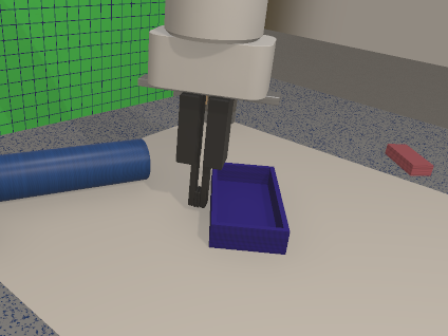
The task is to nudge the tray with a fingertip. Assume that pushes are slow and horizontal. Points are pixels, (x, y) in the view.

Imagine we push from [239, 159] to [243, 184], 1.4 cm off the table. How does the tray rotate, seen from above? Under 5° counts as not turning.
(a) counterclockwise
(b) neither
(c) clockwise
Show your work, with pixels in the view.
In the view, it goes mostly down.
The center of mass is at [244, 205]. Projected to the push's height, it's at [245, 198].
The push's line passes through the center of mass.
Pushing down, through the center of mass, slides it with almost no turn.
Answer: b
